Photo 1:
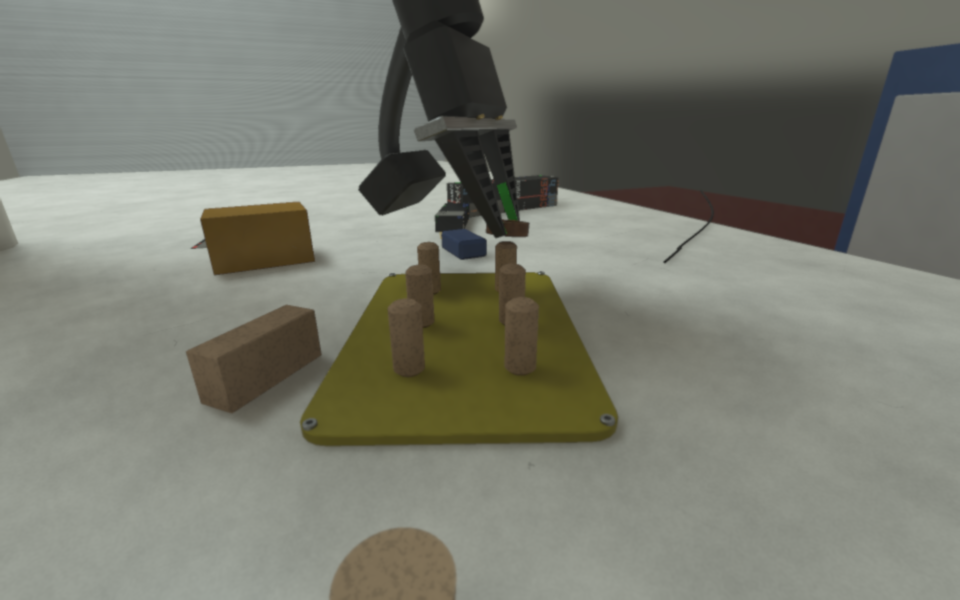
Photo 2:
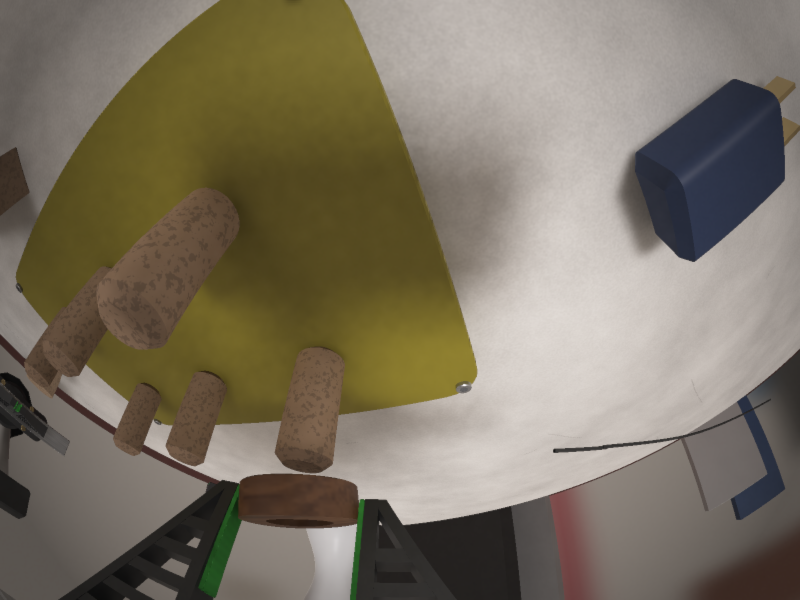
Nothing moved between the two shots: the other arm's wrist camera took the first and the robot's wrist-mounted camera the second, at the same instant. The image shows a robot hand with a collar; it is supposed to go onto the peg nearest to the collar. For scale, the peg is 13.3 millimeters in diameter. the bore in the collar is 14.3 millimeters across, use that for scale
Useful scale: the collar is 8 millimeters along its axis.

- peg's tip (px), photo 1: [506, 242]
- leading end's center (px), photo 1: [506, 234]
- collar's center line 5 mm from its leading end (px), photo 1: [507, 226]
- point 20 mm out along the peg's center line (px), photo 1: [506, 209]
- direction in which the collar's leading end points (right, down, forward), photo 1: [-0.08, 0.96, 0.25]
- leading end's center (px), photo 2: [298, 488]
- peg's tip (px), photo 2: [302, 466]
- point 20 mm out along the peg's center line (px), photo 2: [291, 553]
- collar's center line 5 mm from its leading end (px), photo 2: [299, 509]
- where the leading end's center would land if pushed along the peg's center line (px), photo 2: [301, 467]
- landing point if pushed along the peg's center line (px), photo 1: [506, 242]
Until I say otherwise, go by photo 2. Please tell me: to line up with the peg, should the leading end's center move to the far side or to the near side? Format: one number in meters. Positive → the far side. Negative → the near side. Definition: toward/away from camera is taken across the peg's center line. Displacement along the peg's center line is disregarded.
-0.0004
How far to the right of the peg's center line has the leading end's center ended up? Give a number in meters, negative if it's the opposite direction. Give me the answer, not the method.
-0.0001
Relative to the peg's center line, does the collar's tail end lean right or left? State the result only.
right
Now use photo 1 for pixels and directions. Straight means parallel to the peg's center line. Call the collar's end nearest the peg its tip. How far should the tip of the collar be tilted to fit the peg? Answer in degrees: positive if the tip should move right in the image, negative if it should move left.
+4°
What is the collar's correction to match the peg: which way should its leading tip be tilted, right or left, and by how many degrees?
Right, 4 degrees
